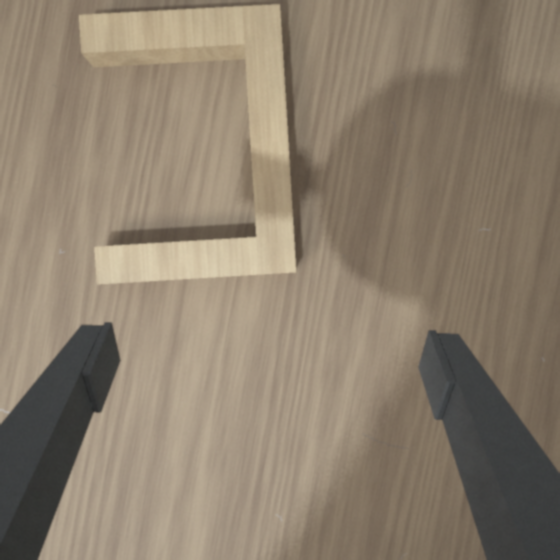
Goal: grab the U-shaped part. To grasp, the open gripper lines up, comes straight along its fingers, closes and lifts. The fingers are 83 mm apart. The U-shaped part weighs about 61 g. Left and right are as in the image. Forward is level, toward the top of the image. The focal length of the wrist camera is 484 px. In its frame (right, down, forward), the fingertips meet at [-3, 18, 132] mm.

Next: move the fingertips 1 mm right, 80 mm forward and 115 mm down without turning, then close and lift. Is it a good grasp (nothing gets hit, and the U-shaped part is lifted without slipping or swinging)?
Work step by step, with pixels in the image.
Open fingertips: [192, 151] and [355, 155]
Their height above the table: 22 mm
Way in: clear.
Between the pads: nothing. They close 1 mm short of it.
Answer: No

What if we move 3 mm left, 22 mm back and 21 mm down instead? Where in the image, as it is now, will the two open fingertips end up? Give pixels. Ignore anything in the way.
[128, 400] and [390, 405]
